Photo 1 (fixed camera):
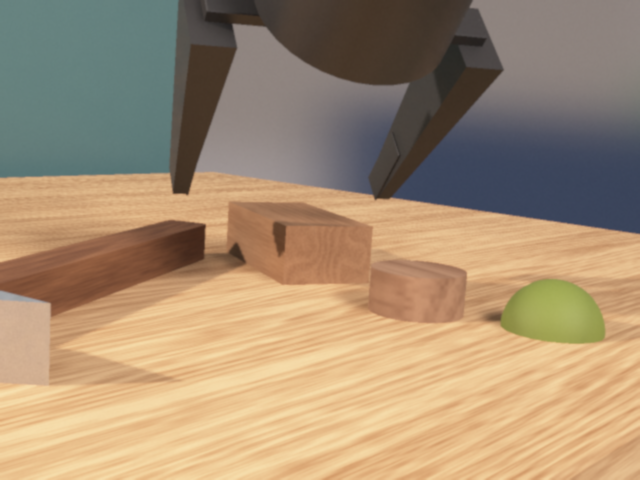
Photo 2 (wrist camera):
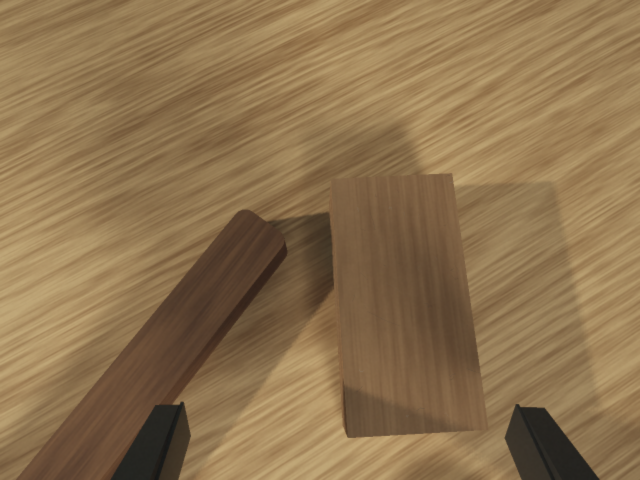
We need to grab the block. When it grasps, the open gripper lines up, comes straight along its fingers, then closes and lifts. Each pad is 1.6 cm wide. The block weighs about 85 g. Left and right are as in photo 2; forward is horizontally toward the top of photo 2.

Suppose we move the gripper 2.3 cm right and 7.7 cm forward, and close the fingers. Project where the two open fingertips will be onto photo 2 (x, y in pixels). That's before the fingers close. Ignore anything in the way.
(270, 182) and (549, 185)

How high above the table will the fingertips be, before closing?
5.0 cm

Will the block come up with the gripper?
No.

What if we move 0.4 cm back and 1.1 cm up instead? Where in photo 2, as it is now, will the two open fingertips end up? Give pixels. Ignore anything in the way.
(175, 439) and (528, 441)

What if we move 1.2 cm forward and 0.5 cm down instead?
(195, 376) and (499, 379)

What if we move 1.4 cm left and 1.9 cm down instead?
(162, 412) and (445, 413)
